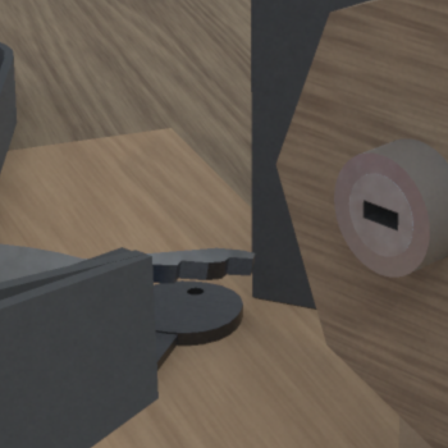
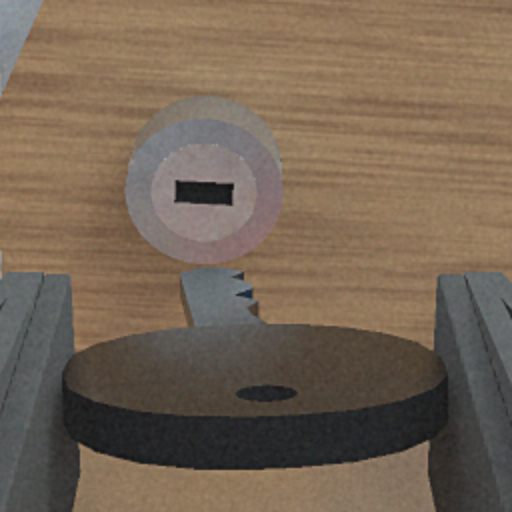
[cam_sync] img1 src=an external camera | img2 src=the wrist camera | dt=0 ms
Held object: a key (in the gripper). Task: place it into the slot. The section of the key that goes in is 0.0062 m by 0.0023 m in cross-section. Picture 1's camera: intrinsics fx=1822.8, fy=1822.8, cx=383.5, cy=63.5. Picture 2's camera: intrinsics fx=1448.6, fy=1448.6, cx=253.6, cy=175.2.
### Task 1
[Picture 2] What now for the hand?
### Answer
Tilt the key's back end 4.6 degrees to the left and 16.3 degrees away from the viewer, pivoting on its tip. Twist it 3.3 degrees clockwise, as seen from its back end. Shift the key 1.3 mm to the left and 2.4 mm away from the viewer. Then guide it straight in.
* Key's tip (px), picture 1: [248, 260]
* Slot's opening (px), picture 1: [380, 215]
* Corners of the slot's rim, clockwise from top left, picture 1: [363, 199], [398, 212], [398, 231], [363, 217]
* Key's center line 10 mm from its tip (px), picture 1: [197, 265]
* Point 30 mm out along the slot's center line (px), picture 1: [224, 280]
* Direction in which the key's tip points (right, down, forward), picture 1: [0.57, 0.03, 0.82]
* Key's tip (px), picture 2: [210, 278]
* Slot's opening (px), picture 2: [204, 192]
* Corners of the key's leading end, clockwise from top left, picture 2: [200, 267], [219, 266], [219, 289], [200, 290]
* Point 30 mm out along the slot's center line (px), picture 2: [193, 313]
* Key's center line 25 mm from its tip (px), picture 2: [232, 333]
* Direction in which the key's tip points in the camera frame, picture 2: [-0.10, -0.11, 0.99]
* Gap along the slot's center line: 27.0 mm
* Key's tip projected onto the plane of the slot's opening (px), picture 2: [216, 174]
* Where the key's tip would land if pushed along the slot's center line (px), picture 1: [388, 202]
